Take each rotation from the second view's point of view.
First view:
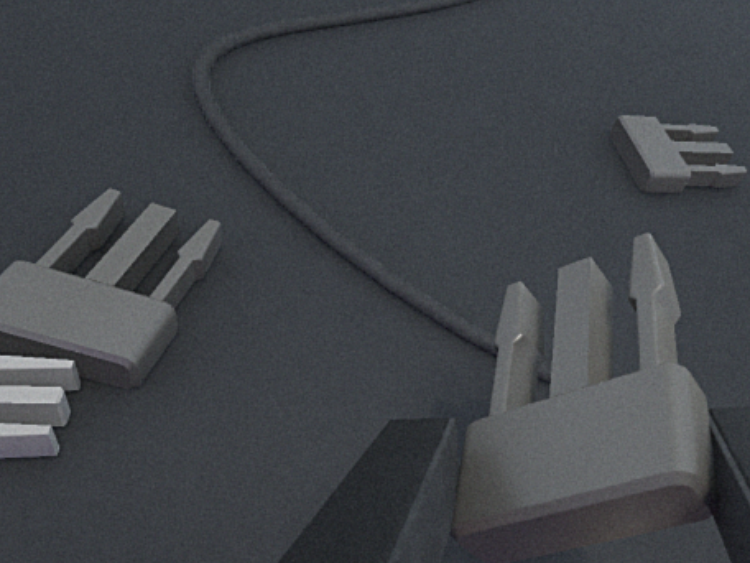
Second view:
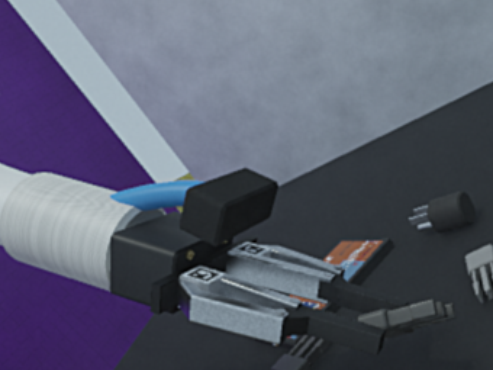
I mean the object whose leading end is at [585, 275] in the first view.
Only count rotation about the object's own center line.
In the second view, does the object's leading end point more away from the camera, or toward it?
Toward
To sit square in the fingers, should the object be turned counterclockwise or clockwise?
Counterclockwise
